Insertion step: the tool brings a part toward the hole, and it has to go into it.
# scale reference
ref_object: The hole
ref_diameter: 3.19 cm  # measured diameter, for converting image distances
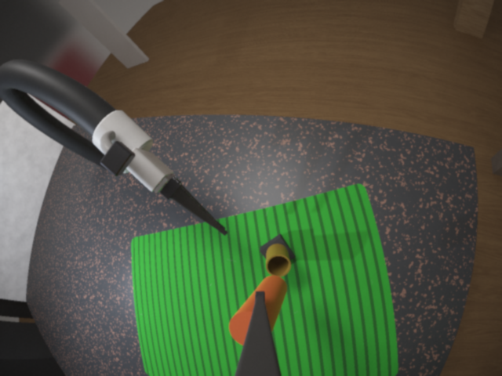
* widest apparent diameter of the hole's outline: 22 px
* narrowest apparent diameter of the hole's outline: 20 px
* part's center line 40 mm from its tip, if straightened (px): (274, 306)
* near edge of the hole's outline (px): (277, 256)
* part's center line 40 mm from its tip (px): (267, 299)
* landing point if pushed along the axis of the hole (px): (273, 265)
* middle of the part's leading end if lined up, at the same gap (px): (280, 288)
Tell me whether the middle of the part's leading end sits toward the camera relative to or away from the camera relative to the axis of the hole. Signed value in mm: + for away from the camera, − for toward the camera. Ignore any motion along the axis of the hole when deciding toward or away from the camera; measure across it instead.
-1
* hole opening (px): (278, 266)
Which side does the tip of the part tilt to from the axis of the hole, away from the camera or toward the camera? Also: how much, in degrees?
away, 12 degrees
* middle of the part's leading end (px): (273, 288)
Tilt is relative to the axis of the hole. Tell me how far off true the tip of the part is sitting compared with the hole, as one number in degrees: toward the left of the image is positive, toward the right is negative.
-9°
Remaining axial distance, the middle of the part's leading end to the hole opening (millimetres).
Hard to tell at this size: roughly 60 to 94 mm. A closer look would settle it.
